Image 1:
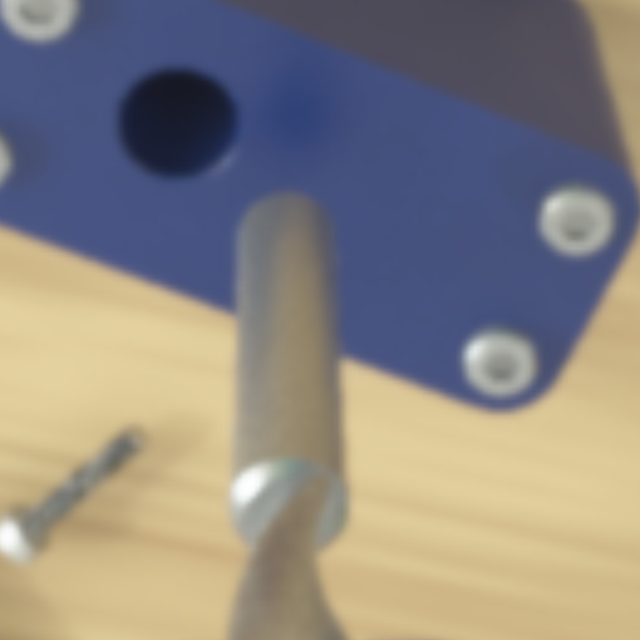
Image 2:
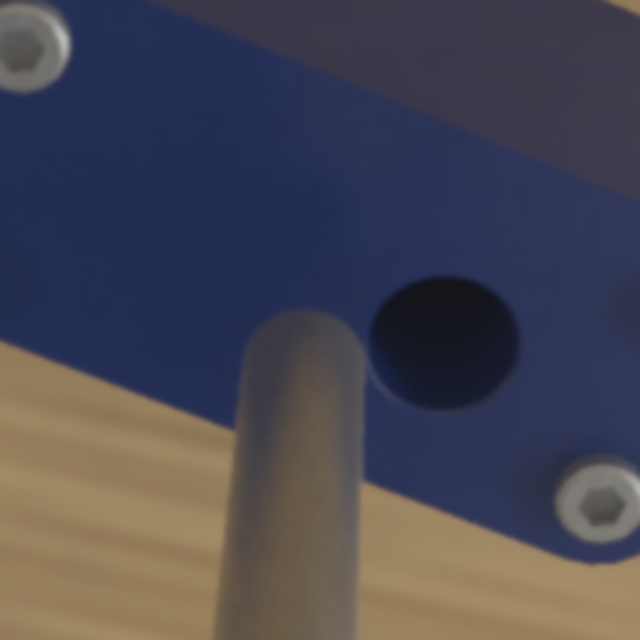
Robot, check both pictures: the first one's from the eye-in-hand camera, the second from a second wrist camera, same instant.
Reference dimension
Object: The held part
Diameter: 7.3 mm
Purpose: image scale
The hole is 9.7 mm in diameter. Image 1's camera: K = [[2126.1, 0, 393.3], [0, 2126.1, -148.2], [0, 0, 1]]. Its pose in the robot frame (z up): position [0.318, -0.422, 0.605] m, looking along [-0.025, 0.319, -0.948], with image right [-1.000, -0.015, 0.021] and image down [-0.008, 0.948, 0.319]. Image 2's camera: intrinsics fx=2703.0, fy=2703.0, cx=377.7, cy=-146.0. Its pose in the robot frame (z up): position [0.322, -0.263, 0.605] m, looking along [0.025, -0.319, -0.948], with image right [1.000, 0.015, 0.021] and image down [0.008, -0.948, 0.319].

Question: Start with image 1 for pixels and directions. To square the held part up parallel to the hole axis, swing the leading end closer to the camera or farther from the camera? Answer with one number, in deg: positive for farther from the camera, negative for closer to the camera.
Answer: 0
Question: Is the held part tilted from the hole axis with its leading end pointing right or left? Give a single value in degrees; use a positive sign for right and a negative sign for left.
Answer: -2
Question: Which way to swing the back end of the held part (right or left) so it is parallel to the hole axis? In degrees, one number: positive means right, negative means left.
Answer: -2
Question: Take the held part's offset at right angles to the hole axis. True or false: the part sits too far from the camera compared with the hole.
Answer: True
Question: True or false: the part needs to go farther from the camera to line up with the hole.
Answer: False
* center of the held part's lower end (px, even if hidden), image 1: (287, 231)
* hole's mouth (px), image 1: (179, 124)
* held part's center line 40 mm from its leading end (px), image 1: (290, 566)
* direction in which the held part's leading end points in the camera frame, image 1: [-0.05, -0.32, 0.95]
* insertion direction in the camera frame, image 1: [-0.02, -0.32, 0.95]
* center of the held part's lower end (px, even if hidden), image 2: (304, 357)
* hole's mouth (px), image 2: (442, 345)
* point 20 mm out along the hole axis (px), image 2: (458, 518)
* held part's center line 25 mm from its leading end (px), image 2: (287, 600)
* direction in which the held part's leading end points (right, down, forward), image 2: [0.01, -0.32, 0.95]
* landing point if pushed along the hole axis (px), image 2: (305, 284)
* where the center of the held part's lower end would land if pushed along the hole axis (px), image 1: (290, 174)
